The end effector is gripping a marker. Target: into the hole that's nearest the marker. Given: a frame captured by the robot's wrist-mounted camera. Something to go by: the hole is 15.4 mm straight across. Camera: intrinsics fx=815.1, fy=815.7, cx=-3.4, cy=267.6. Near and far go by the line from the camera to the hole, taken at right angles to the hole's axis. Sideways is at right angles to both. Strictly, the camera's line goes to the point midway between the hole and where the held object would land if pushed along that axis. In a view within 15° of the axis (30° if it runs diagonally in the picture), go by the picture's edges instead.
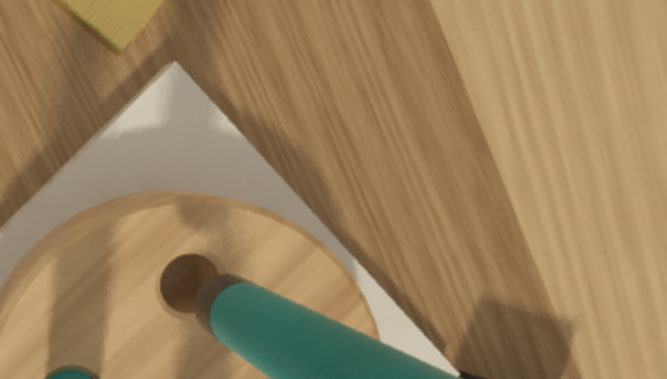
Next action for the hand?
It's lined up and straight, so guide it straight in.
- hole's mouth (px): (191, 284)
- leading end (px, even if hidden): (224, 304)
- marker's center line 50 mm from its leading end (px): (328, 366)
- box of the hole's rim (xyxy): [161, 254, 221, 314]
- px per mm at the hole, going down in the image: 4.0
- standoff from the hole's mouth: 24 mm
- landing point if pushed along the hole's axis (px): (192, 285)
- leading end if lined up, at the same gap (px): (223, 304)
